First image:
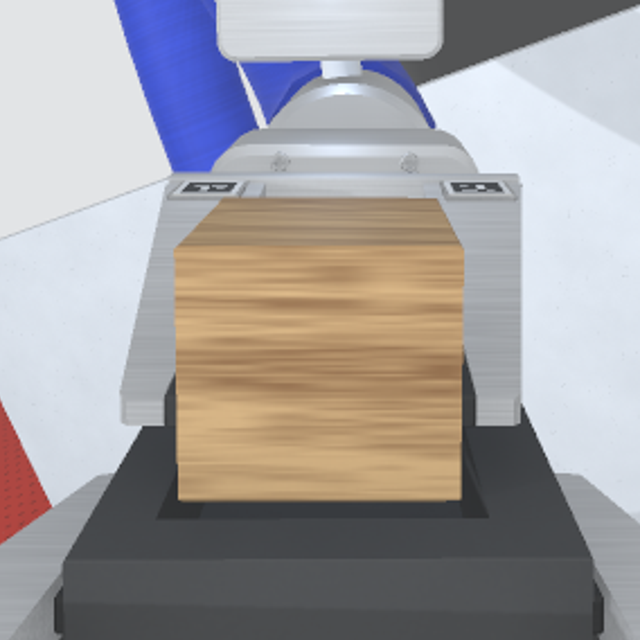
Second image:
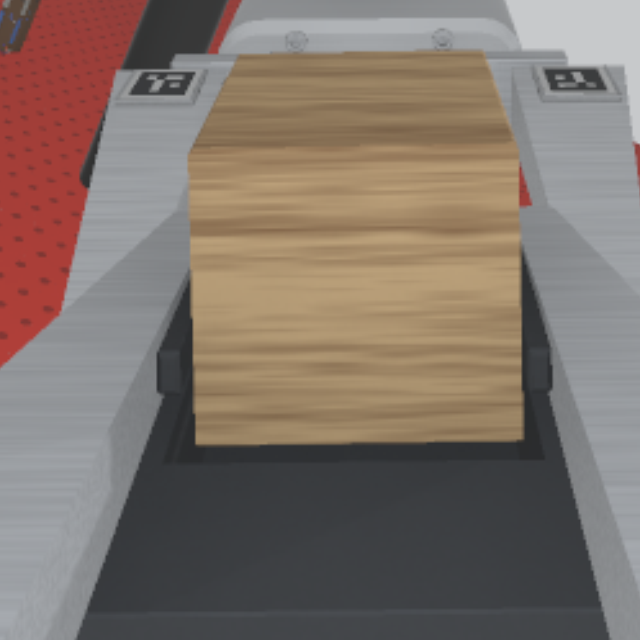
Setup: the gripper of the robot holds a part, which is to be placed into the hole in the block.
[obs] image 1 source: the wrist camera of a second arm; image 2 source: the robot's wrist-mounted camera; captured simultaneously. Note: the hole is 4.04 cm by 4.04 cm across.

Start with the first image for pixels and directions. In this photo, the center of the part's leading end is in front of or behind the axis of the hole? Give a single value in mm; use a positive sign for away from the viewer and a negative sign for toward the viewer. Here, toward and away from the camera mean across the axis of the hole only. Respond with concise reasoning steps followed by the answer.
The first image: leading end at (325, 438), hole at (329, 442)
The second image: leading end at (362, 348), hole at (358, 347)
Let g be the gap along the axis, d the offset away from the first image's camera, and s the offset to the right in the first image
s ≈ -0.5 mm
In the first image it looks 0.5 mm out along the axis: 0.9 g + 0.43 d = 0.5
In the second image it looks -0.2 mm out along the axis: 0.85 g - 0.52 d = -0.2
Solving: g = 0.2 mm, d = 0.7 mm
Answer: 0.7
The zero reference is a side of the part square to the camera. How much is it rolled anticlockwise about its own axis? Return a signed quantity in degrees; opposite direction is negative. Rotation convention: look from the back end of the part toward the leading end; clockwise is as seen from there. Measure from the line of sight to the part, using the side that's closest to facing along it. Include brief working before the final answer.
Across its leading end, its midline runs from (207, 438) to (443, 438)
Square to the camera, that would run from (206, 441) to (442, 436)
So it's rolled about 2° clockwise
Answer: -2
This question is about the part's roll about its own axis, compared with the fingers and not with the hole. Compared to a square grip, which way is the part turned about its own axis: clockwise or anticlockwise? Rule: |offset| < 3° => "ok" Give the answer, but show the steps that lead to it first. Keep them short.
Across its leading end, its midline runs from (207, 438) to (443, 438)
Square in the fingers, that would run from (207, 438) to (443, 439)
So it's rolled about 0°
Answer: ok
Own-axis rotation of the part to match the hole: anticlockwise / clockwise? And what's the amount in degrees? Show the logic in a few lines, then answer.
Across its leading end, its midline runs from (207, 438) to (443, 438)
Matched to the hole, that would run from (207, 438) to (443, 438)
So it's rolled about 0°
Answer: 0°
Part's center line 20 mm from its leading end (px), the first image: (325, 304)
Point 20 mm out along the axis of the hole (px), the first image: (328, 307)
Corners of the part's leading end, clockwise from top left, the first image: (226, 391), (433, 391), (456, 500), (182, 501)
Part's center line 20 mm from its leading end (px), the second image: (359, 191)
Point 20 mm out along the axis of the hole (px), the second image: (355, 191)
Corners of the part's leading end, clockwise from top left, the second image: (245, 278), (485, 274), (518, 441), (200, 446)
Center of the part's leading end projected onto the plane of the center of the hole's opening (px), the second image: (362, 350)
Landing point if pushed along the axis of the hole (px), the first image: (325, 440)
